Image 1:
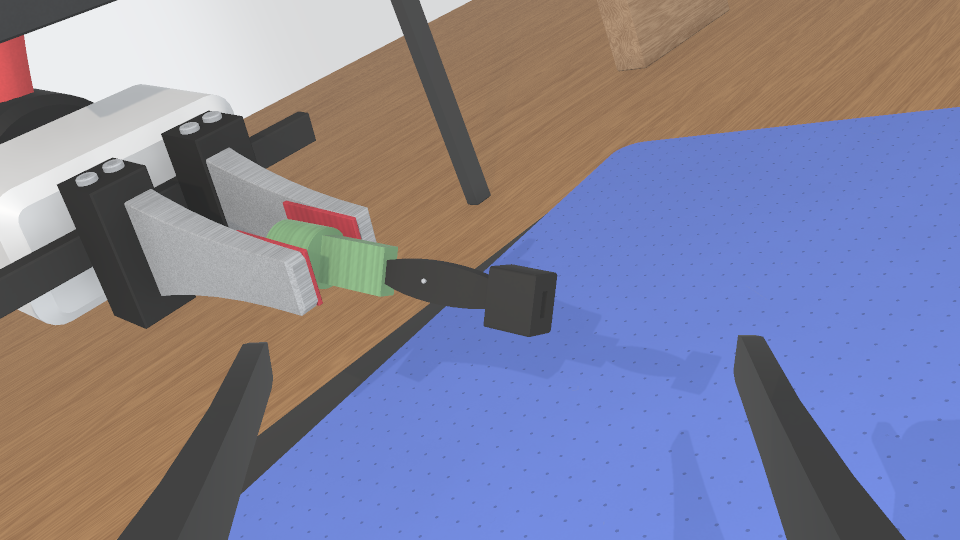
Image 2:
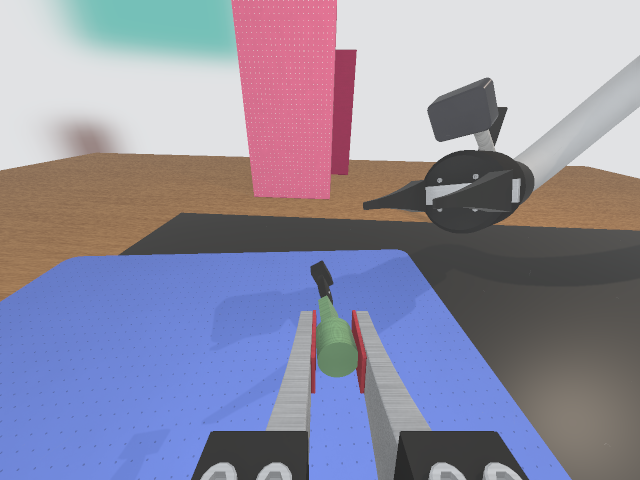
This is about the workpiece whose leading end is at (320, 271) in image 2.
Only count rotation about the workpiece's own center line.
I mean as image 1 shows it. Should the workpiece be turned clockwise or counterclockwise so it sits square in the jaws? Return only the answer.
Counterclockwise
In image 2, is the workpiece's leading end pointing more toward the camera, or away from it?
Away
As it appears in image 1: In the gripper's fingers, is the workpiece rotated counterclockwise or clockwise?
Clockwise
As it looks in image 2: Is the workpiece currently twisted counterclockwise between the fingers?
Yes
